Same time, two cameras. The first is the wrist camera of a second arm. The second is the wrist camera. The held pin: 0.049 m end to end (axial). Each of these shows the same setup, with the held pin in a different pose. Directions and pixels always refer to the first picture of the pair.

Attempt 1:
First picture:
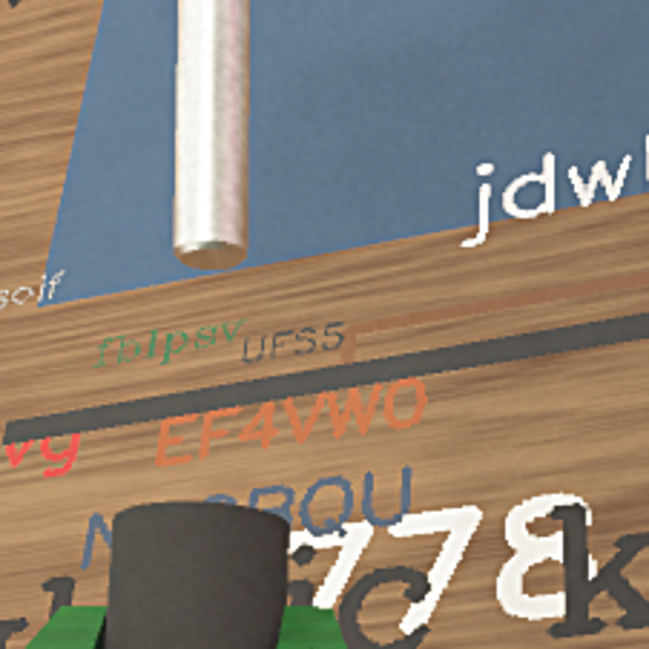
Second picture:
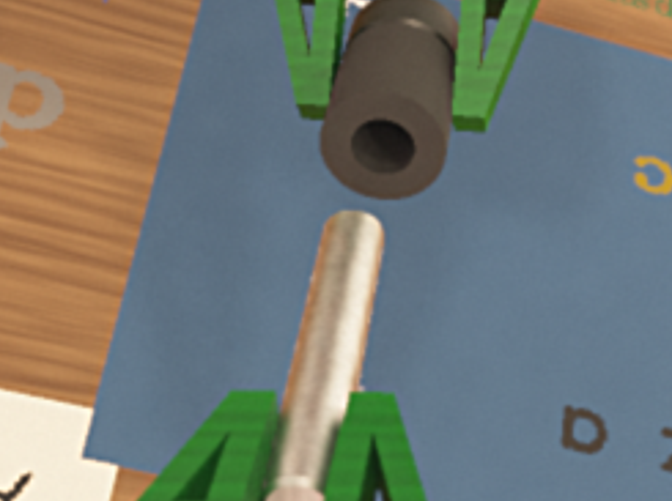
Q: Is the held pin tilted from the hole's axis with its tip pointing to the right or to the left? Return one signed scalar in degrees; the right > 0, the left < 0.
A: 2
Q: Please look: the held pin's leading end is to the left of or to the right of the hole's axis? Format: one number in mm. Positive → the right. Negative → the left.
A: 0

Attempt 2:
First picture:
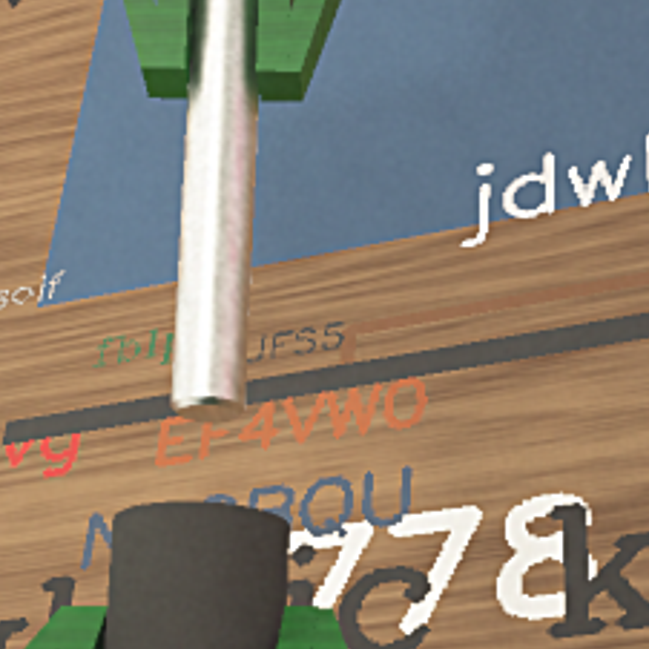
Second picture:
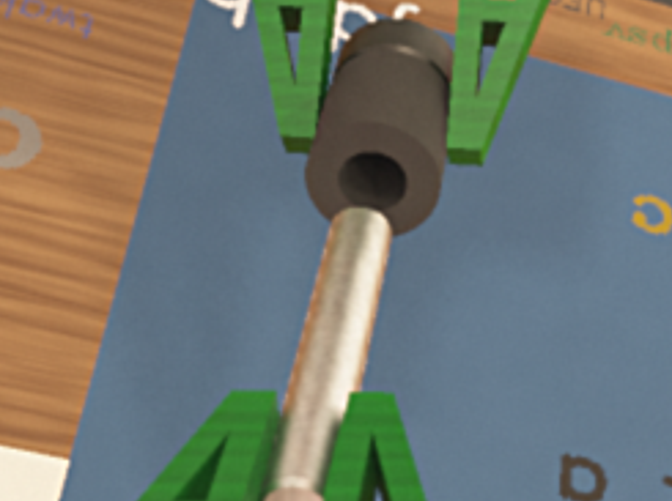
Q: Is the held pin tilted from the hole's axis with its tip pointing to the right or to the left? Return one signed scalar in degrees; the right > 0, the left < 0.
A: 0
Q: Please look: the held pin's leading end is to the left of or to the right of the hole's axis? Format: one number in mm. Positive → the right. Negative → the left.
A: 0

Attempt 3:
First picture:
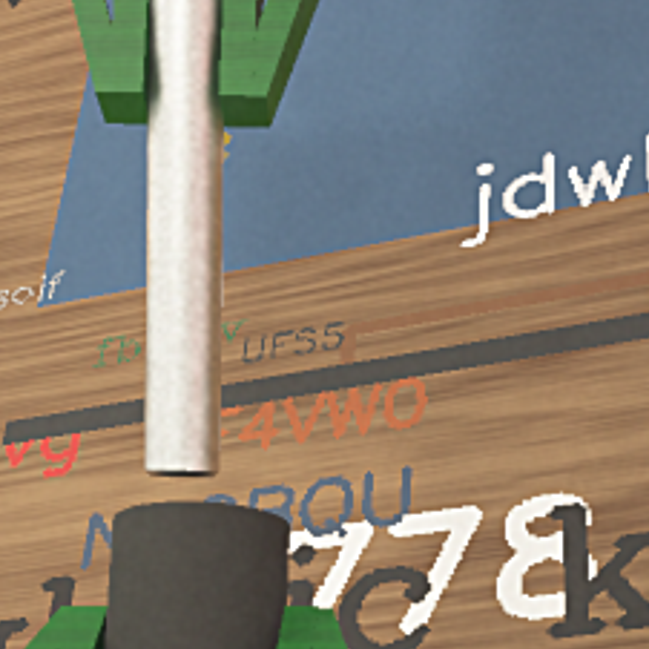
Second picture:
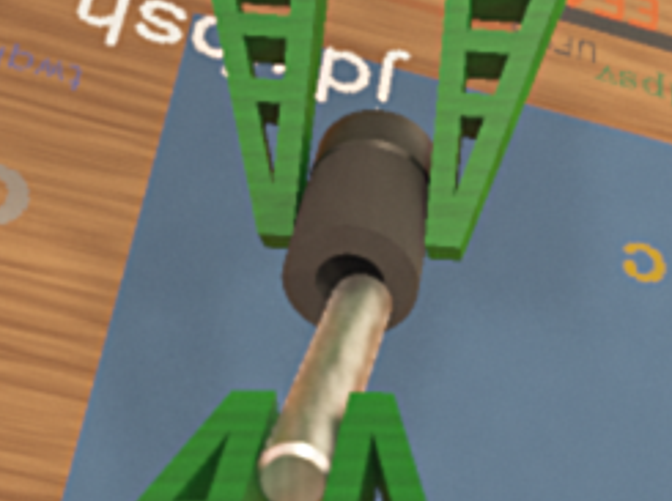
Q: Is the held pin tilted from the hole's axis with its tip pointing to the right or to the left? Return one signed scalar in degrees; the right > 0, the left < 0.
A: 2
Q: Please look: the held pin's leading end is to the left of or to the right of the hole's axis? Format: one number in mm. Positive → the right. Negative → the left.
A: -2

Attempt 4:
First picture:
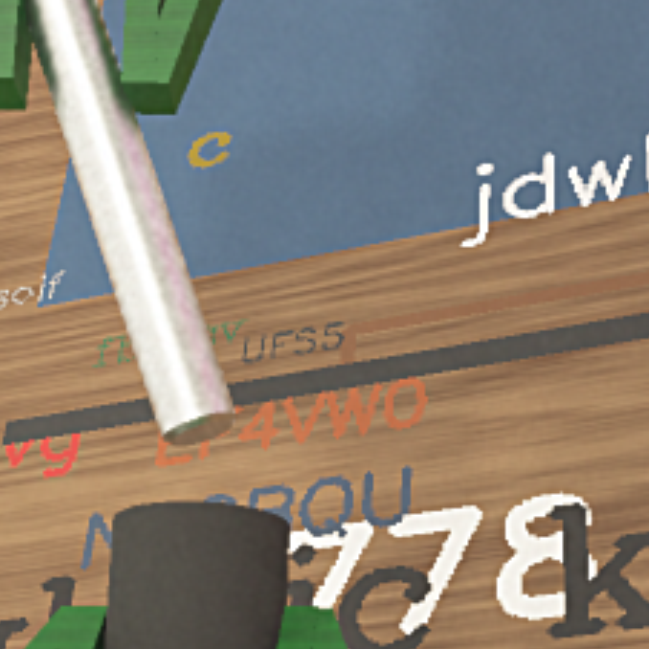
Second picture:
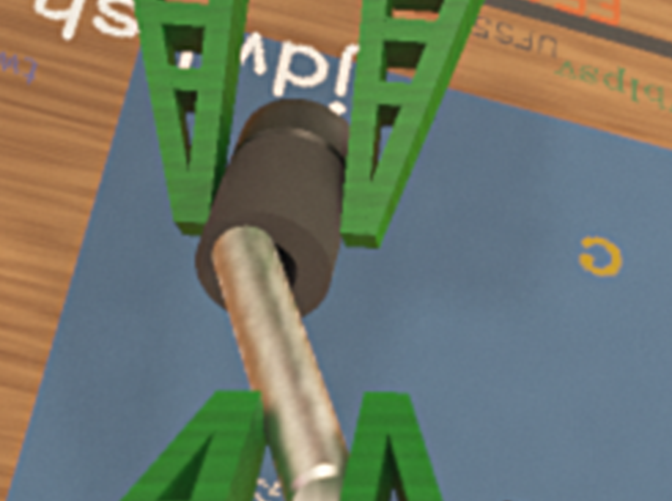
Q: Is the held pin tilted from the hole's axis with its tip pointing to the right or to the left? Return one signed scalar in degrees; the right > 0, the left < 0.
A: 20
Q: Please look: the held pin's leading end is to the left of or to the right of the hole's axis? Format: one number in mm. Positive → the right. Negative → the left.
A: 0

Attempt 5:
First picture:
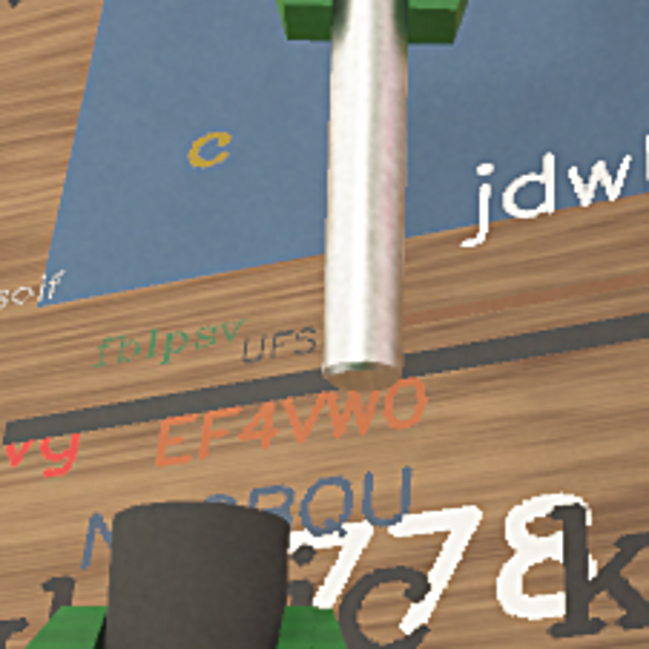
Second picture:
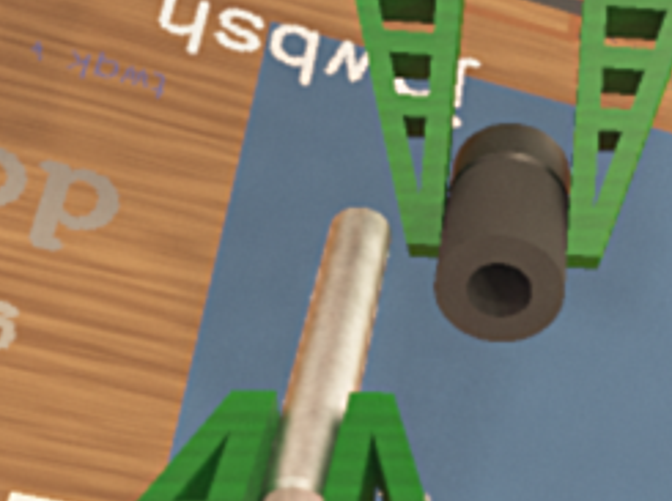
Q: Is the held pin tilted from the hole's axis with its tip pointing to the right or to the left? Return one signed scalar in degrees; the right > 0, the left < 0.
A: 0
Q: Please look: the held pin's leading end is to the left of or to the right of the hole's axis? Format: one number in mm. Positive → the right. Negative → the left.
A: 15
